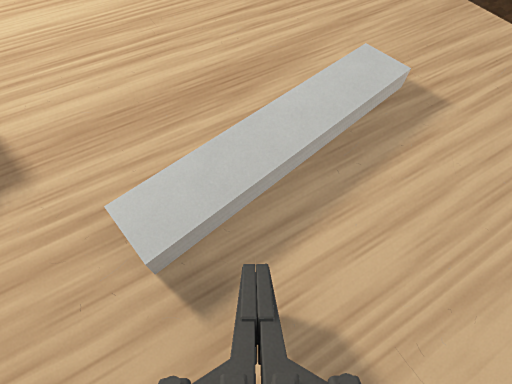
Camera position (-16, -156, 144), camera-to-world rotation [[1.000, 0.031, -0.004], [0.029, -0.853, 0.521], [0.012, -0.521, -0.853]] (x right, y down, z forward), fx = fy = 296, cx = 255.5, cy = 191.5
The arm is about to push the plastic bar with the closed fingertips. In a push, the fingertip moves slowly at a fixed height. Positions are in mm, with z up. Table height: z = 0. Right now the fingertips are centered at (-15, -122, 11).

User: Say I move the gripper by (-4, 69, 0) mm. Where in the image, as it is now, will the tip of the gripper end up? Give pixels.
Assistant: (253, 159)

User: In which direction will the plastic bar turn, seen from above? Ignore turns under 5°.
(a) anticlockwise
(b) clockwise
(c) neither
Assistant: b
